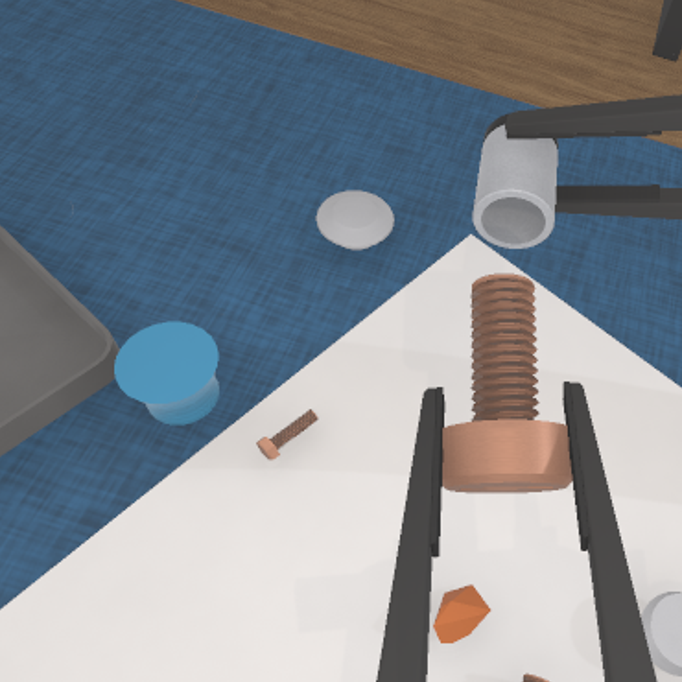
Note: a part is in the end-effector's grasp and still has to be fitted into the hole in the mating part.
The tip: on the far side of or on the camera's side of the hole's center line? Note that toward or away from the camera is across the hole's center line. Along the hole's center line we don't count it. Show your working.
Tip at (502, 285), hole at (513, 221)
Gap along the axis ≈ 18.4 mm
Pushed straight in, it lands at (508, 230)
Its miss has a component of 9.7 px away from the camera
Scale that way ≈ 2.78 px/mm
Offset = 9.7 / 2.78 = 3.5 mm
Answer: Far side

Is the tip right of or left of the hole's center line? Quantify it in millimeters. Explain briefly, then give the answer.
Tip at (502, 285), hole at (513, 221)
Gap along the axis ≈ 18.4 mm
Pushed straight in, it lands at (508, 230)
Its miss has a component of 3.9 px left
Scale that way ≈ 3.87 px/mm
Offset = 3.9 / 3.87 = 1.0 mm
Answer: Left, 1.0 mm

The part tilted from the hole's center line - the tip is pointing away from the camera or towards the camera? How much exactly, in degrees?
Towards, 18 degrees
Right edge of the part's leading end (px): (532, 284)
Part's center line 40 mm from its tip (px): (505, 448)
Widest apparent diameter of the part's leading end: 59 px
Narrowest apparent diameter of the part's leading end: 22 px
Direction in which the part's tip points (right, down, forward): [-0.02, -0.96, 0.29]
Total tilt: 19 degrees
